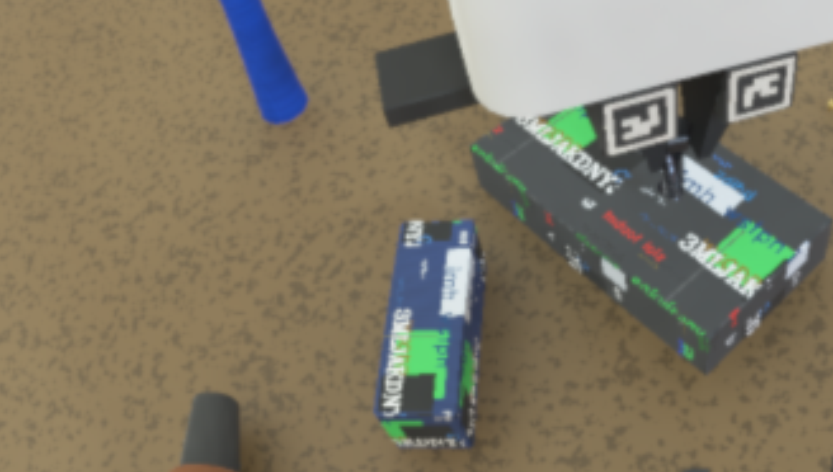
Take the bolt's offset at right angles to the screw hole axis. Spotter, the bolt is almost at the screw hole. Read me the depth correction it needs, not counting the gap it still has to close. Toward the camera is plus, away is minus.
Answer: -11.2 mm
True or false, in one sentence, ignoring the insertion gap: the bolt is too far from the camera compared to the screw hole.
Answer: False, it is not too far from the camera.
